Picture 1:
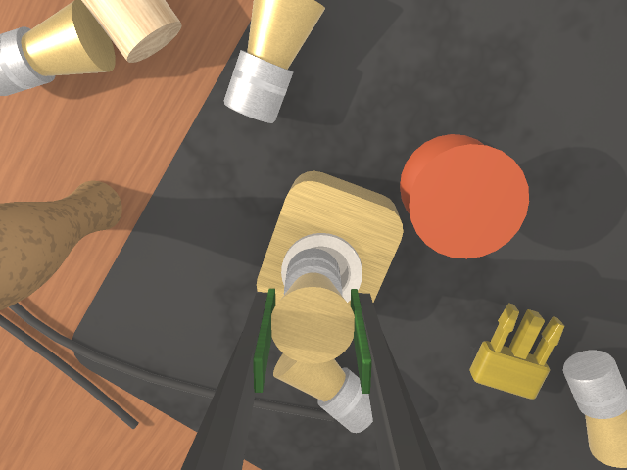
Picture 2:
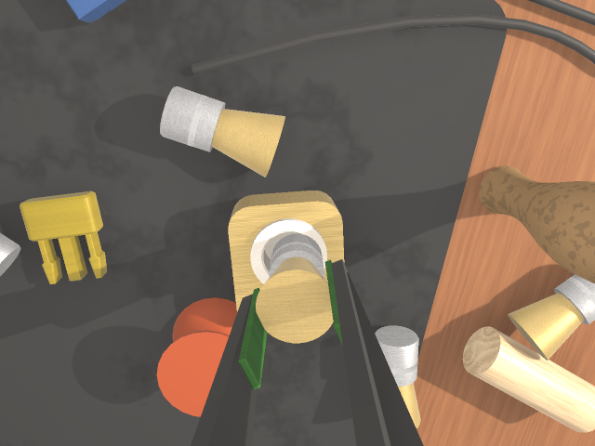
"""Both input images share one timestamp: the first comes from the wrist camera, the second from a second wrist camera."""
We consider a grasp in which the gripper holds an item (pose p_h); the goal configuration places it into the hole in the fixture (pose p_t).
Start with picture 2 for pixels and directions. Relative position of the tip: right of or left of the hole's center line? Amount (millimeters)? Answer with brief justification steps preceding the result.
Tip at (296, 256), hole at (288, 257)
Gap along the axis ≈ 0.7 mm
Pushed straight in, it lands at (296, 256)
Its miss has a component of 8.0 px right
Scale that way ≈ 2.52 px/mm
Offset = 8.0 / 2.52 = 3.2 mm
=> 3.2 mm right

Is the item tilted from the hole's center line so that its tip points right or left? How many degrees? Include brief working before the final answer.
Tip at (296, 256)
30 mm back along its center line: (296, 289)
If it were straight, that would be at (301, 287)
The difference has a component of 5.5 px left
At about 2.99 px/mm, that's 5.5 / 2.99 = 1.8 mm
Its back end leans asin(1.8 / 30) = 3° that way, so its tip points right
=> 3° right
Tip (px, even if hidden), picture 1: (313, 272)
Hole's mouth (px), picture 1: (321, 273)
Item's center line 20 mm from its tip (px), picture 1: (313, 294)
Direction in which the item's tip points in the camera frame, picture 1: [0.00, -0.30, 0.95]
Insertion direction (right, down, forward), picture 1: [0.07, -0.30, 0.95]
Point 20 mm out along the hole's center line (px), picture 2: (291, 276)
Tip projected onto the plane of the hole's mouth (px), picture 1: (313, 271)
